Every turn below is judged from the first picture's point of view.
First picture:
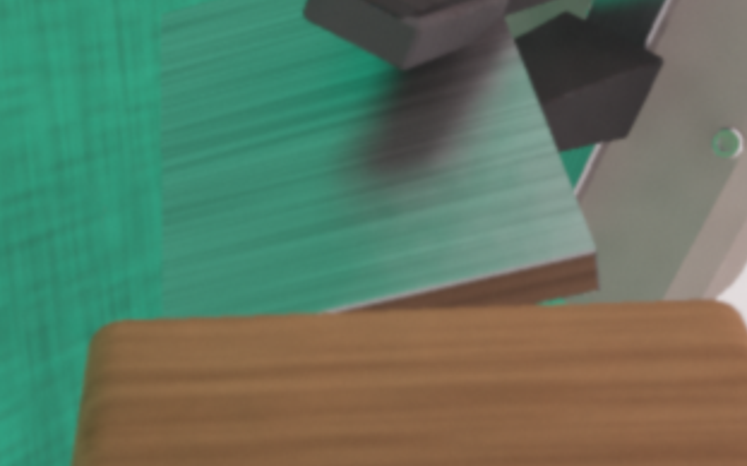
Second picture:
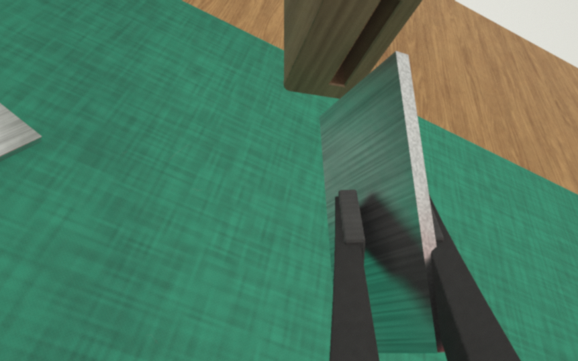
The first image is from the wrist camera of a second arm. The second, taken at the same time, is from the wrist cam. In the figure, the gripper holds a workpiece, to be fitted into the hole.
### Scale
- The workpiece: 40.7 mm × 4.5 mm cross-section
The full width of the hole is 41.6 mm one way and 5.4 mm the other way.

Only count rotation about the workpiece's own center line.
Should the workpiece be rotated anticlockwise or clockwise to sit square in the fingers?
Clockwise

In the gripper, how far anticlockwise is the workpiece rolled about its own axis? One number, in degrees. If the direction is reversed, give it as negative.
31

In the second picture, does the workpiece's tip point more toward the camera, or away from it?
Away
